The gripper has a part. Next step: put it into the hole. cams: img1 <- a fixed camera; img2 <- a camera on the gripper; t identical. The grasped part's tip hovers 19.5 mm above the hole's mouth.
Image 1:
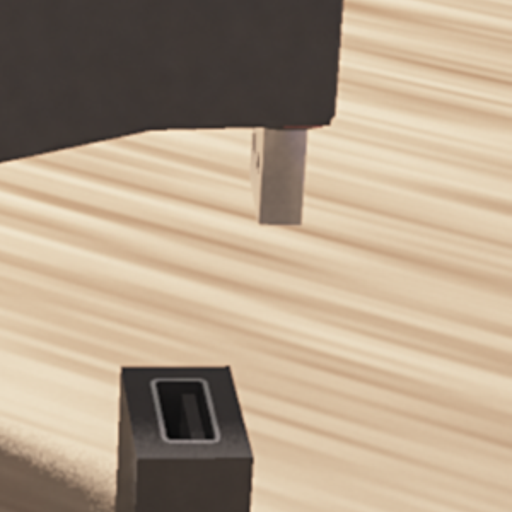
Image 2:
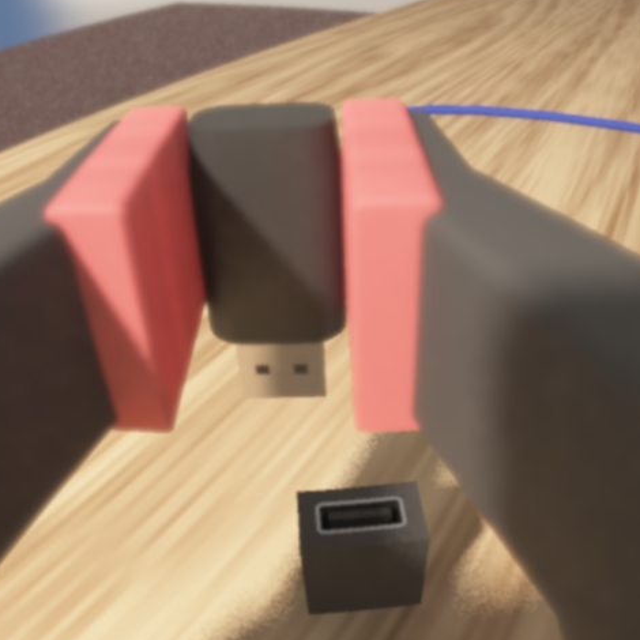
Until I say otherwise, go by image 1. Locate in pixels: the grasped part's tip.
[275, 202]

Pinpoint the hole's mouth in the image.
[185, 410]

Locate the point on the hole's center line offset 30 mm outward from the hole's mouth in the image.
[197, 150]

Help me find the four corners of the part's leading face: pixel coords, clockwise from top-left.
[249, 177], [292, 178], [302, 227], [257, 226]

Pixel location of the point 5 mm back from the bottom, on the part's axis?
[277, 158]

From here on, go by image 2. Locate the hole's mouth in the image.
[360, 515]

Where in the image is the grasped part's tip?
[285, 388]

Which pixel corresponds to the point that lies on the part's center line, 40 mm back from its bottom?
[262, 125]

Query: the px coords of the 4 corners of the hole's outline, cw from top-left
[318, 505], [398, 498], [403, 524], [320, 531]

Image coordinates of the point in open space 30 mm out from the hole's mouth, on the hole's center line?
[358, 373]

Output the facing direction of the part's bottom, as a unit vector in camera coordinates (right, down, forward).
[0.02, 0.92, 0.40]

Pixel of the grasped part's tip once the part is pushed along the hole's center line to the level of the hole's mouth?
[295, 473]

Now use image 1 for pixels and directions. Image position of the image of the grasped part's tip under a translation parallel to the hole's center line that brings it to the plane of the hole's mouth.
[265, 365]

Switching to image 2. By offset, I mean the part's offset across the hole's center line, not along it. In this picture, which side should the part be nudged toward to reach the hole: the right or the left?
It should be nudged toward the right.

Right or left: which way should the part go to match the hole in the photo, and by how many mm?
Right, 10 mm

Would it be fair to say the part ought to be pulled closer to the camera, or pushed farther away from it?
pulled

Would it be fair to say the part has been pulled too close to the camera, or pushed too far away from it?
pushed

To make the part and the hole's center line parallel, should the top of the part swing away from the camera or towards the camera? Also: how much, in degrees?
0°

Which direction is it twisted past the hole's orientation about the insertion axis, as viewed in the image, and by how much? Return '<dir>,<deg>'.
clockwise,3
